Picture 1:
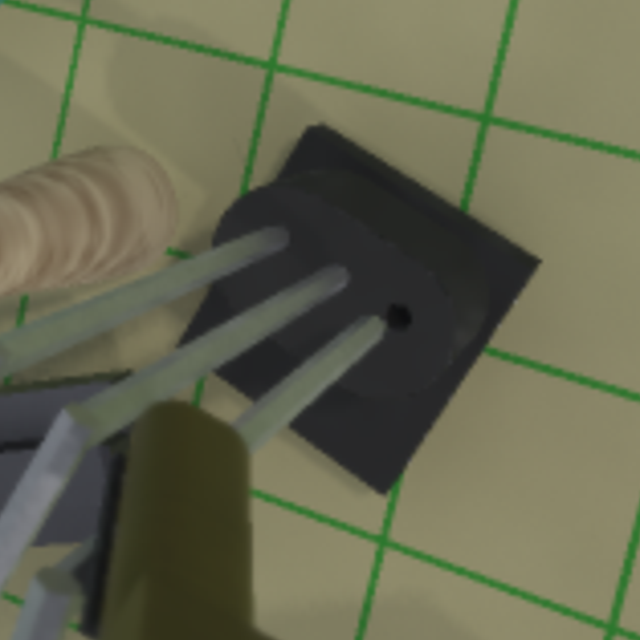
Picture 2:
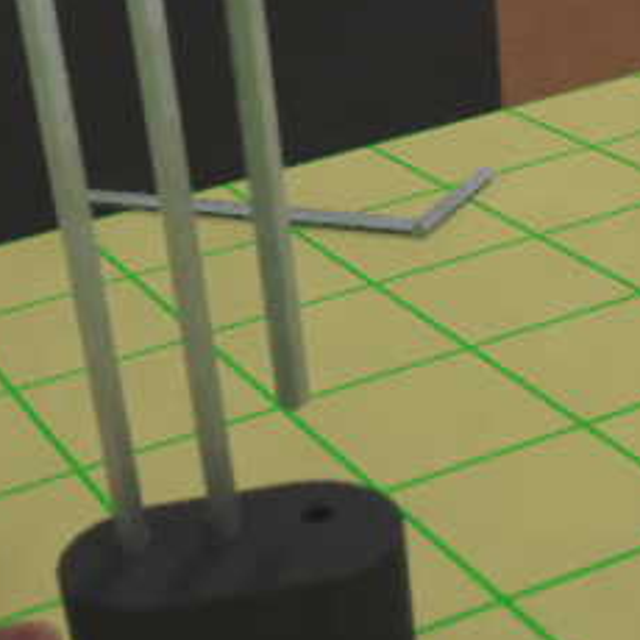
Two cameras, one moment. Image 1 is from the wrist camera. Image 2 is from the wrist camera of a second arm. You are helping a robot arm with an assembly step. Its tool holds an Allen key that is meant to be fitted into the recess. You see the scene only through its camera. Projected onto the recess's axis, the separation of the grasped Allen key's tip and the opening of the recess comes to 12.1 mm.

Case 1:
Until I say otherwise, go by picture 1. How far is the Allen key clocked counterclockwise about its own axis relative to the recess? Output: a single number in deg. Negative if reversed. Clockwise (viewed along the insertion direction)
10
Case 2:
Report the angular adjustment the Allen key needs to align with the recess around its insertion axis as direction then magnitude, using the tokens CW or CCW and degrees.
CW 10
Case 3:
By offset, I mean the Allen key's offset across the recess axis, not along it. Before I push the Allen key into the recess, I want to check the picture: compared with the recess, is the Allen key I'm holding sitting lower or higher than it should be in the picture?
higher
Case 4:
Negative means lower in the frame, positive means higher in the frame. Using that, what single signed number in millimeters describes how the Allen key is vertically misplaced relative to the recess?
+1.0 mm
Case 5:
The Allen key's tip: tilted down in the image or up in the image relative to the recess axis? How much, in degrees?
Up, 2°
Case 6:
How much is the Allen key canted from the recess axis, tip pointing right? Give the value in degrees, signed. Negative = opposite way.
1
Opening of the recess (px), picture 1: [397, 317]
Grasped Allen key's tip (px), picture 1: [371, 327]
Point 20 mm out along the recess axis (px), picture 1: [359, 349]
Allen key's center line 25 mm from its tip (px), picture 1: [310, 379]
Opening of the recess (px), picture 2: [317, 513]
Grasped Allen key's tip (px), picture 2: [293, 403]
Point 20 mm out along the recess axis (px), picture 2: [294, 329]
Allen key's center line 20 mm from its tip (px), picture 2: [269, 209]
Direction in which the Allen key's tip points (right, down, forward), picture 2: [0.11, 0.85, 0.51]
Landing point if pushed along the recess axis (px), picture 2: [307, 512]
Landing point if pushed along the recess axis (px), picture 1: [394, 309]
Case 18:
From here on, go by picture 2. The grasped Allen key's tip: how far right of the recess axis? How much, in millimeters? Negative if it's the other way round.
-0.9
